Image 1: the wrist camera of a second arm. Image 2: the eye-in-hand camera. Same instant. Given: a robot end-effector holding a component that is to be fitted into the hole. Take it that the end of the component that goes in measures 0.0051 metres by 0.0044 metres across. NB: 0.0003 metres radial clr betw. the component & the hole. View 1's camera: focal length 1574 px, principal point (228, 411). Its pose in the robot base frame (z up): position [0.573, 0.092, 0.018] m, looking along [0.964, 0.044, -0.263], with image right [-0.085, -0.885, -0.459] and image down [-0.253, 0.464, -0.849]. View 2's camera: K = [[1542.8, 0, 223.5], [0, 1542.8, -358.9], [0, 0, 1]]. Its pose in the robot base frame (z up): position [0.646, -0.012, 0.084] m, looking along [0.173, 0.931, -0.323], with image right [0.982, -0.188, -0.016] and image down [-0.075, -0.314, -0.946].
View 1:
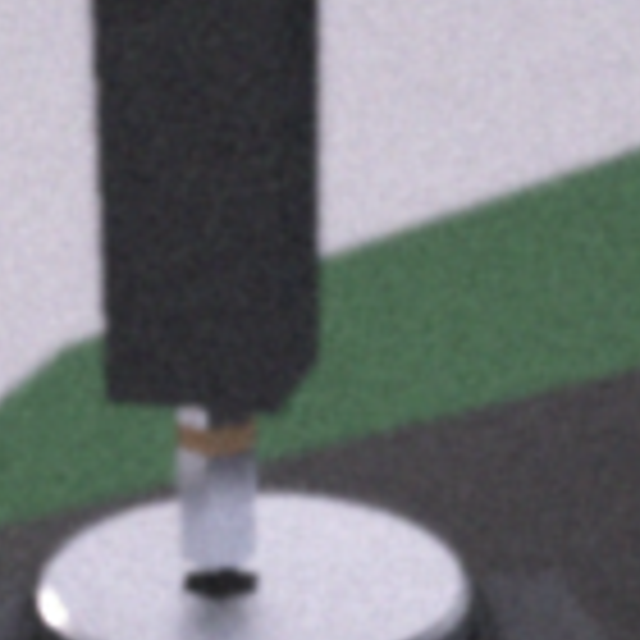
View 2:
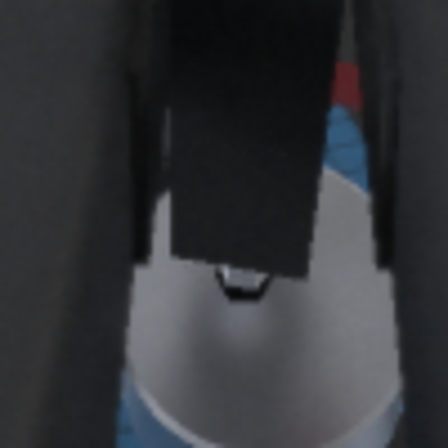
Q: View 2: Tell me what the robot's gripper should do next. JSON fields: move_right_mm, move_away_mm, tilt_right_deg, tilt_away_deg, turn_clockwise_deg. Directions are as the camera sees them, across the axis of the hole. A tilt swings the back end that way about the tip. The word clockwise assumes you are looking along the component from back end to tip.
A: {"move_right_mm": -0.1, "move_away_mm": -0.1, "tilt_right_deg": -1, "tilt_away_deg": 0, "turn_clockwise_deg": -9}
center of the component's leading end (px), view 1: (219, 554)
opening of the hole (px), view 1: (221, 582)
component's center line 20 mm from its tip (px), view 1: (214, 248)
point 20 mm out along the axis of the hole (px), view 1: (217, 282)
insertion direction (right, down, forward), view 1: [0.01, 0.95, 0.32]
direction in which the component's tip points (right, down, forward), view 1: [0.01, 0.95, 0.31]
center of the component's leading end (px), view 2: (245, 265)
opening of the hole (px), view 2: (244, 274)
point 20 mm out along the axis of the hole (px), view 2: (246, 177)
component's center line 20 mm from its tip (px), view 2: (252, 164)
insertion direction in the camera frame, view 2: [0.00, 0.70, 0.72]
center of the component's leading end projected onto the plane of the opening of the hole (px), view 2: (245, 273)
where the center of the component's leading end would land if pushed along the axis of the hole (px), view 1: (219, 582)
